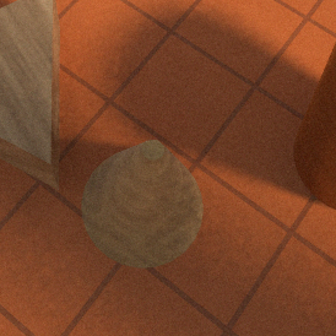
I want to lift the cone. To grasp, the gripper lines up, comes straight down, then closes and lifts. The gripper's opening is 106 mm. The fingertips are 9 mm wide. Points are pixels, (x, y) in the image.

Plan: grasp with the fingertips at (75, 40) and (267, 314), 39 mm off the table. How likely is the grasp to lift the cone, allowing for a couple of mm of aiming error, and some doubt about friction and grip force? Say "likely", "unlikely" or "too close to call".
likely
